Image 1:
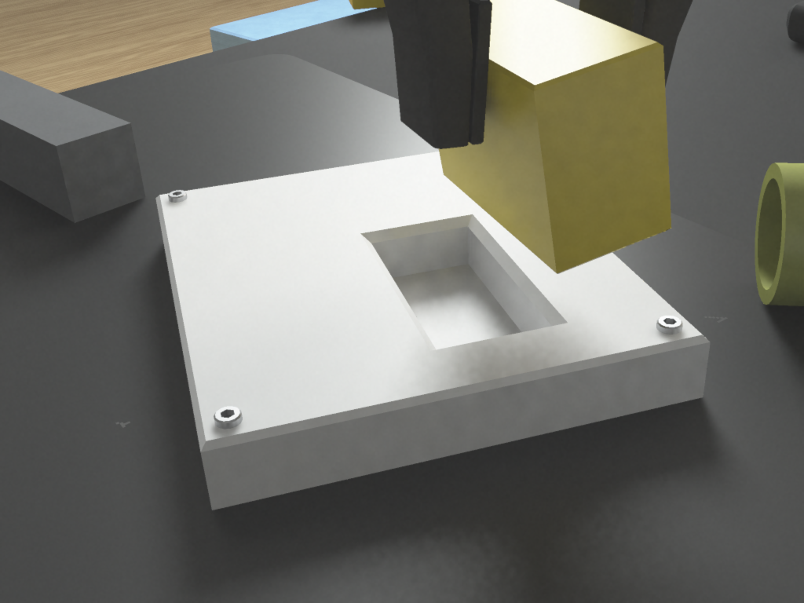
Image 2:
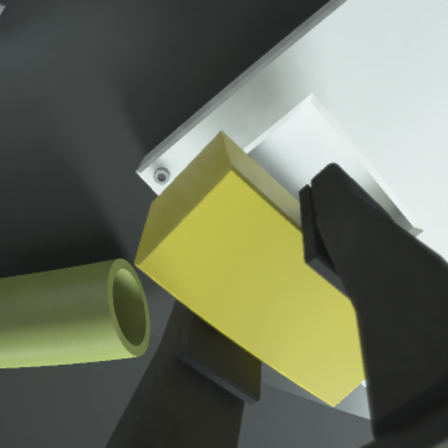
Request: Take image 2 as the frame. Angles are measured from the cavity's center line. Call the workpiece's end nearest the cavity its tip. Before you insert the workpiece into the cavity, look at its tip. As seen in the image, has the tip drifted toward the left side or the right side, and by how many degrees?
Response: The left side, 7 degrees

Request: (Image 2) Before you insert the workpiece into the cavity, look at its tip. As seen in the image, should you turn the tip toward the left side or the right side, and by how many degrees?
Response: The right side, 7 degrees

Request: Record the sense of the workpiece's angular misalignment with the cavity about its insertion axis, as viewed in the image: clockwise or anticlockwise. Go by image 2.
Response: anticlockwise

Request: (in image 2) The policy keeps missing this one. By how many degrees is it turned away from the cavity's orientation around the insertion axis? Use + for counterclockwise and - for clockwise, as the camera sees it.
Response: 5°

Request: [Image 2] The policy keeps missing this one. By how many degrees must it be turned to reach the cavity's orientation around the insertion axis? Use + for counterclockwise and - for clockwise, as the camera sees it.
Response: -5°

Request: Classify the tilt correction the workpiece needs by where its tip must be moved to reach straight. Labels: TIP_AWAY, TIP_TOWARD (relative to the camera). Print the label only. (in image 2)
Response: TIP_TOWARD

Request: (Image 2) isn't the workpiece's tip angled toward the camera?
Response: no

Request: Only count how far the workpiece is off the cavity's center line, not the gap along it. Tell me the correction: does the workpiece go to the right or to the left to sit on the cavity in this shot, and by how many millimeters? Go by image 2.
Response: To the right, 19.3 millimeters

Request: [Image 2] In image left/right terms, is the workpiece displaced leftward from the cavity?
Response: Yes
